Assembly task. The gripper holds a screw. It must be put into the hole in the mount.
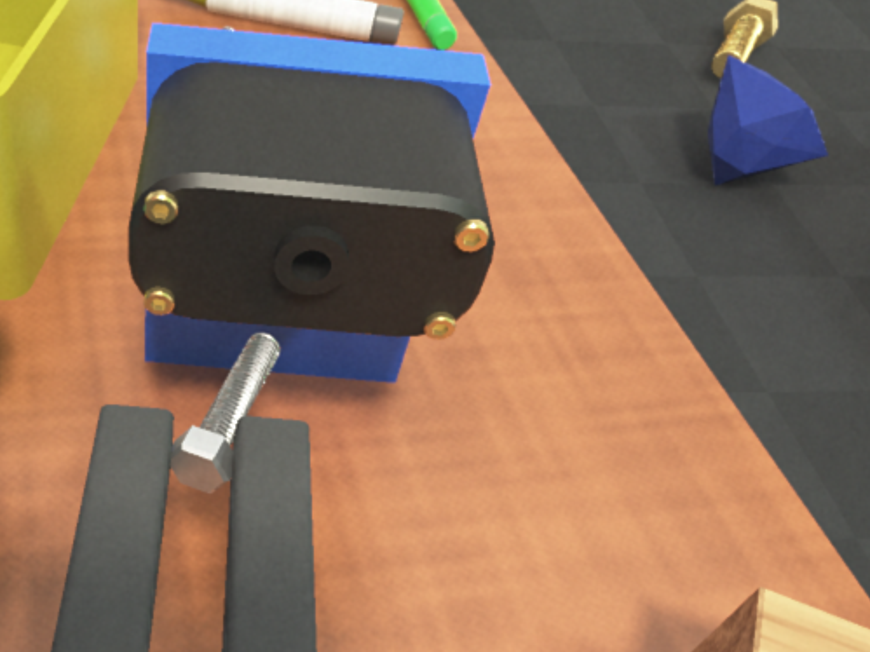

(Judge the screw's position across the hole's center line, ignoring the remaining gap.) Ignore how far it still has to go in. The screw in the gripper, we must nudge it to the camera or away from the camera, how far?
To the camera, 16 mm.
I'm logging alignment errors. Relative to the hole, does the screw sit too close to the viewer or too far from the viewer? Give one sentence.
It sits too far from the viewer.
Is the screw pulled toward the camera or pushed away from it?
pushed
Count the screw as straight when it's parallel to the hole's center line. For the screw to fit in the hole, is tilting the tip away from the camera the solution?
No
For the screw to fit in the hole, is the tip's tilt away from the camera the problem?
Yes
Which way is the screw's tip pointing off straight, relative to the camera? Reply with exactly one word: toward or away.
away
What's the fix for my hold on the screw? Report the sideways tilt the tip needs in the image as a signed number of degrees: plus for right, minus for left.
-19°
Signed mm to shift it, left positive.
-8 mm
